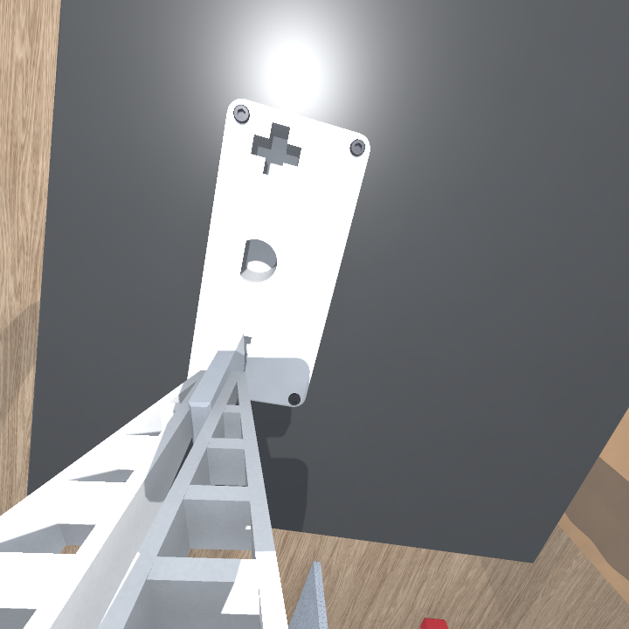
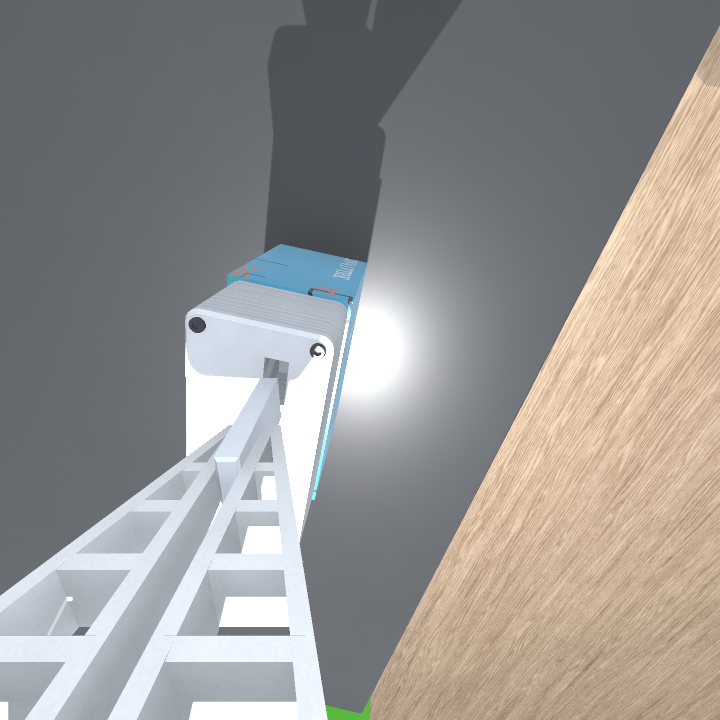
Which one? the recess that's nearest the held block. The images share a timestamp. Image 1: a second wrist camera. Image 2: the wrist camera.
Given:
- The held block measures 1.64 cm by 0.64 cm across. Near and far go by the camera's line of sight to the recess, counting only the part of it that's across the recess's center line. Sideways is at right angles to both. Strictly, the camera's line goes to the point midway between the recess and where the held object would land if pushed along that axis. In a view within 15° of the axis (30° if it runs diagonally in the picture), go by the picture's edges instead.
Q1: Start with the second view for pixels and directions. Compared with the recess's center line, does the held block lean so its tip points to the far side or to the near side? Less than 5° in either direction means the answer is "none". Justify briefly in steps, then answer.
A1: Tip at [271, 397]
30 mm back along its center line: [250, 442]
If it were straight, that would be at [242, 448]
The difference has a component of 8.5 px to the near side
At about 2.53 px/mm, that's 8.5 / 2.53 = 3.4 mm
Its tail end leans asin(3.4 / 30) = 7° that way, so its tip points to the far side
=> Far side
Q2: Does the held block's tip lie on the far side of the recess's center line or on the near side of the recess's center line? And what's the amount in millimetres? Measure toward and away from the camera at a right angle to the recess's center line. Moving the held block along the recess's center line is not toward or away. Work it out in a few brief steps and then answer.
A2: The second view: tip at [271, 397], recess at [274, 382]
The first view: tip at [237, 349], recess at [237, 355]
Let g be the gap along the axis, d the offset away from the second view's camera, and s the offset to the right in the second view
s ≈ 1.9 mm
In the second view it looks 5.4 mm out along the axis: 0.56 g + 0.83 d - 0.01 s = 5.4
In the first view it looks -2.5 mm out along the axis: 0.42 g - 0.88 d - 0.23 s = -2.5
Solving: g = 3.6 mm, d = 4.1 mm
=> 4.1 mm to the far side
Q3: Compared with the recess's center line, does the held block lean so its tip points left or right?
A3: Left
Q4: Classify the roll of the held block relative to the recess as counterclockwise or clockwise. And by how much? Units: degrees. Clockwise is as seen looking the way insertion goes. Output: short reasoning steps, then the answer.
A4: Across its tip, its midline runs from [265, 397] to [277, 397]
Matched to the recess, that would run from [265, 395] to [277, 398]
So it's rolled about 11° counterclockwise
=> 11° counterclockwise
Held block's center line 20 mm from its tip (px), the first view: [225, 373]
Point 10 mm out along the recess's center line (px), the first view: [234, 364]
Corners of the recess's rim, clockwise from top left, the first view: [230, 333], [251, 337], [243, 375], [223, 372]
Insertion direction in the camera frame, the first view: [-0.09, -0.30, 0.95]
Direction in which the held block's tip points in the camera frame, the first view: [0.00, -0.36, 0.93]
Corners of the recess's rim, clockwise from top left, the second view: [264, 357], [289, 362], [283, 405], [260, 400]
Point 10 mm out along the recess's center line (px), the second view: [266, 395]
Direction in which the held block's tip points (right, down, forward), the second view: [0.00, -0.36, 0.93]
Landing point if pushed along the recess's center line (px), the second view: [274, 392]
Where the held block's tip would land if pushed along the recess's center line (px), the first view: [238, 345]
